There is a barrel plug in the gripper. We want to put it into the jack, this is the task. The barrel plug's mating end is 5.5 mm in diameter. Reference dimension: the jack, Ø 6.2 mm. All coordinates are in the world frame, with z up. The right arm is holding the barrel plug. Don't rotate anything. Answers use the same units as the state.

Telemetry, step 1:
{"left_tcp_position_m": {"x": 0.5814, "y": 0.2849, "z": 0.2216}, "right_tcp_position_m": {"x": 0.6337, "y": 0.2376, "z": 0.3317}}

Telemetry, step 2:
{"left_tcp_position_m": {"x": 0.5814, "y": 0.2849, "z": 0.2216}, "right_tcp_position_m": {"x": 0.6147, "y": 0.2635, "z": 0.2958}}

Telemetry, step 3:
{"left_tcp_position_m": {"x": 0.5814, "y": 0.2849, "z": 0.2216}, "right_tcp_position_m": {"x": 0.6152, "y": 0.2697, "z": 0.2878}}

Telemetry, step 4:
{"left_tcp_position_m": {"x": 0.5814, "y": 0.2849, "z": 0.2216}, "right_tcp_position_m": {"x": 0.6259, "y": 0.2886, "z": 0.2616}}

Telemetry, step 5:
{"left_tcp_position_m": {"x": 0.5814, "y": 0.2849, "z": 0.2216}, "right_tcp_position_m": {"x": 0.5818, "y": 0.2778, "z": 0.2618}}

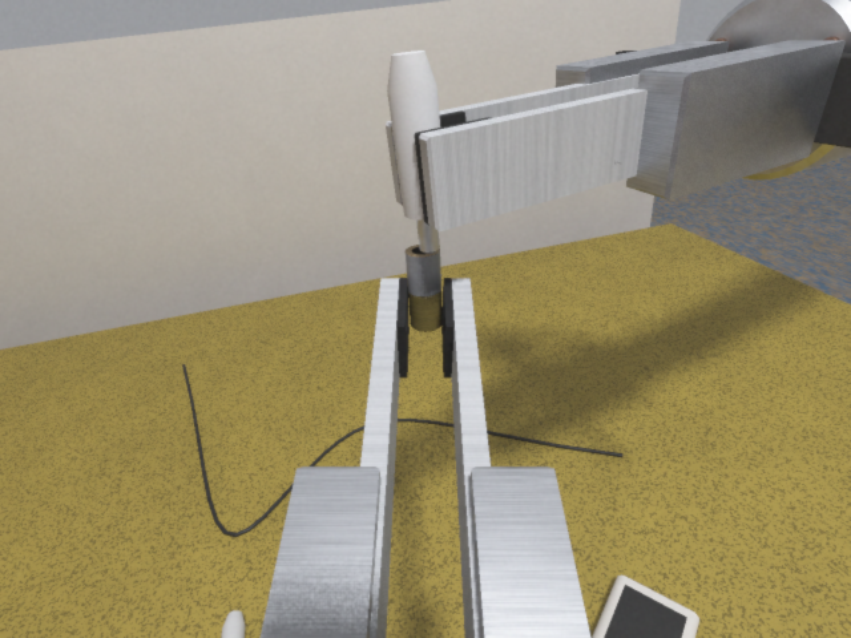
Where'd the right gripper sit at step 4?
{"x": 0.6259, "y": 0.2886, "z": 0.2616}
